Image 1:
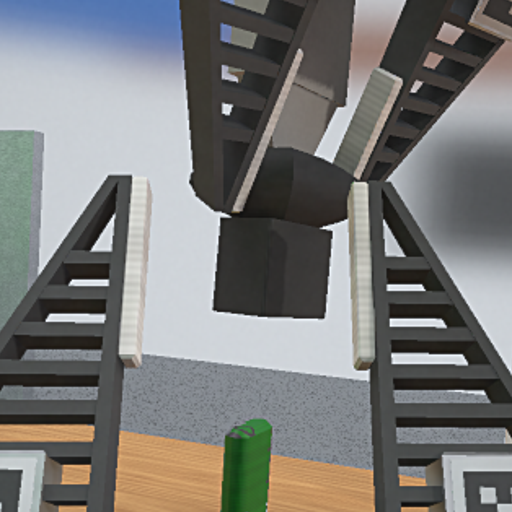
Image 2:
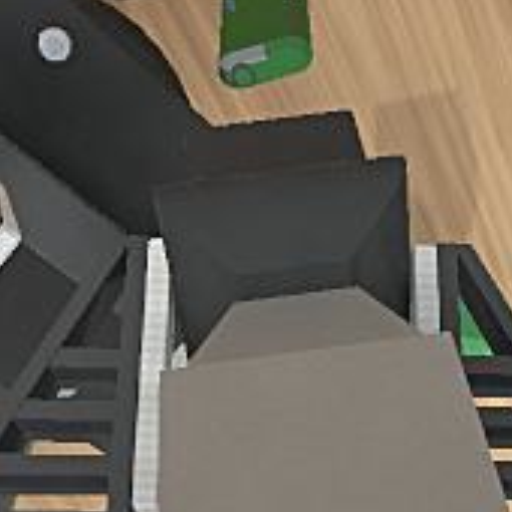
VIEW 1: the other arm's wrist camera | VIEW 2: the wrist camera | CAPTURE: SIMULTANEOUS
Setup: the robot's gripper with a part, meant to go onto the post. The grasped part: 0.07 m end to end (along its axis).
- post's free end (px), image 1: (249, 424)
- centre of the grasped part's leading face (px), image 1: (270, 315)
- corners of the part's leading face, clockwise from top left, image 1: (209, 310), (276, 313), (326, 319), (263, 317)
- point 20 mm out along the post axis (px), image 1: (256, 316)
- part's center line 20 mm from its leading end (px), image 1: (280, 205)
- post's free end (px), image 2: (265, 66)
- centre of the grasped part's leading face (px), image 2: (274, 164)
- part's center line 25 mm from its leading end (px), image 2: (294, 284)
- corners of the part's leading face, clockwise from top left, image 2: (184, 128), (353, 107), (359, 198), (200, 218)
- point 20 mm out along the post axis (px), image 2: (266, 142)
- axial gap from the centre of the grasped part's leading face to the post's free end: 20 mm
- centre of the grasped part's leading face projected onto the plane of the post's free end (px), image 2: (273, 85)
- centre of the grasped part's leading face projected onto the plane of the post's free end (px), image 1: (263, 426)

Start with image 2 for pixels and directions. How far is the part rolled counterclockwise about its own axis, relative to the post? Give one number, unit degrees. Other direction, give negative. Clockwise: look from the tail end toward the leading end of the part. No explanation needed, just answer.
-11

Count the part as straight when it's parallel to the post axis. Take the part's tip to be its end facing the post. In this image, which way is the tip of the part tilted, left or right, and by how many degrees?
Left, 4 degrees

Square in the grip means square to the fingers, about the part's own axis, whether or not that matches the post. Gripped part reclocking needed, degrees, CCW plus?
-7°

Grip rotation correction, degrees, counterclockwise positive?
-7°

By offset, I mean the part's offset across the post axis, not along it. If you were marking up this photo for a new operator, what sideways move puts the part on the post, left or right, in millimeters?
Left, 1 mm

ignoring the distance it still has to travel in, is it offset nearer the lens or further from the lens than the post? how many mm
further from the lens, 3 mm
